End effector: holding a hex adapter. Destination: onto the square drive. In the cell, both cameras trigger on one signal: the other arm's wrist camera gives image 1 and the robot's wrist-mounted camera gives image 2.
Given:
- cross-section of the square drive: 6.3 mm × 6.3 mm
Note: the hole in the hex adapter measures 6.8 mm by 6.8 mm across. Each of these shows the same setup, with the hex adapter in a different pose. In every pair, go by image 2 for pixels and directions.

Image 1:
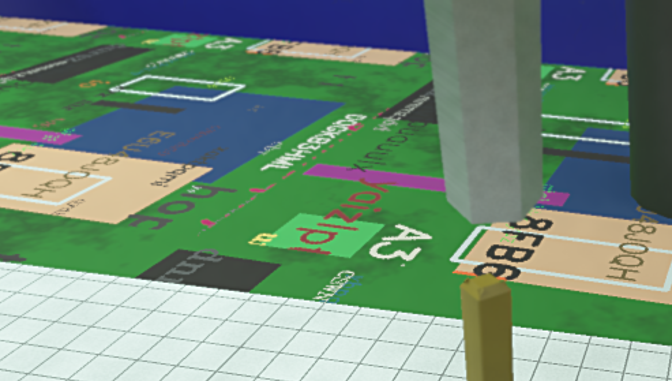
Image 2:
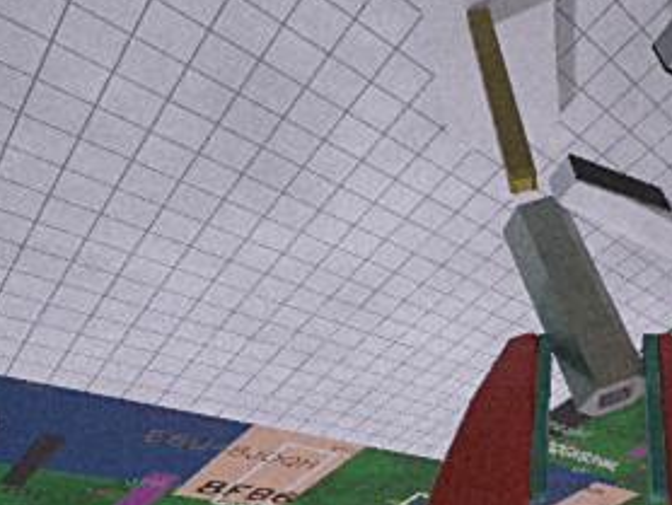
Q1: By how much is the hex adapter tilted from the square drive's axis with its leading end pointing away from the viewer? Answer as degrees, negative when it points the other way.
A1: -8

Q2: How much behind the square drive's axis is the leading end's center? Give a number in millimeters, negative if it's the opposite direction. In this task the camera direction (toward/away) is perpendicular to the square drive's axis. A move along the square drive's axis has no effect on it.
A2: -2

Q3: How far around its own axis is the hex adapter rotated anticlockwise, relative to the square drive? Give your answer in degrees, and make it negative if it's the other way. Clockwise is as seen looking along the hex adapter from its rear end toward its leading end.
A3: 0

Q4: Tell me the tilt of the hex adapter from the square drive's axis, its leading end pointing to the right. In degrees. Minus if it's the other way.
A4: -7

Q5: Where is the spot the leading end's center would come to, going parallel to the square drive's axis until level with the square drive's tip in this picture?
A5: (523, 176)

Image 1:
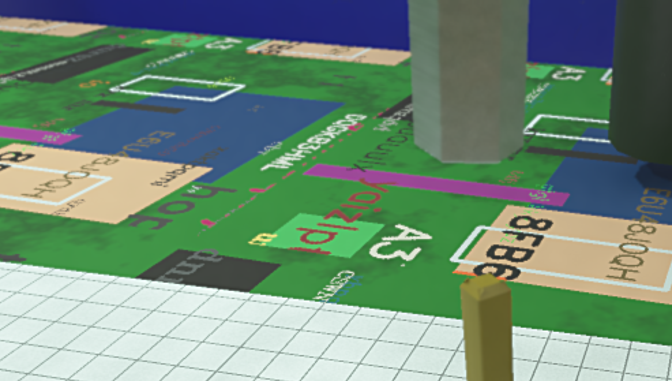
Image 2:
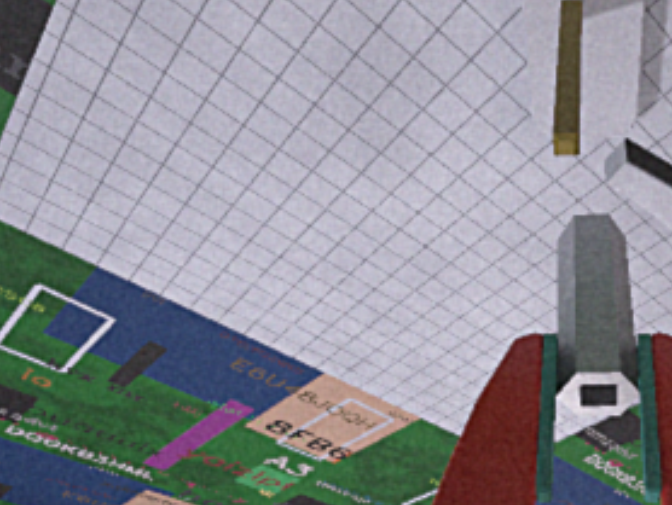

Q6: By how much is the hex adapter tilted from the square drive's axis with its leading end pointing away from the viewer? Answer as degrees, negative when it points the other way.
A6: 2

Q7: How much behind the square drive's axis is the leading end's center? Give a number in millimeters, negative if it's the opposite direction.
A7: 5

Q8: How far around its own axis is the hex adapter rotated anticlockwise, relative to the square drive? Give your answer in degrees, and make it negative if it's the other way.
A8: 1

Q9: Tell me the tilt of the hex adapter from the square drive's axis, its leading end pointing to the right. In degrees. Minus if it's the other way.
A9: -2

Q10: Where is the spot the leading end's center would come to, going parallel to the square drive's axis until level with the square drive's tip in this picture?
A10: (591, 165)
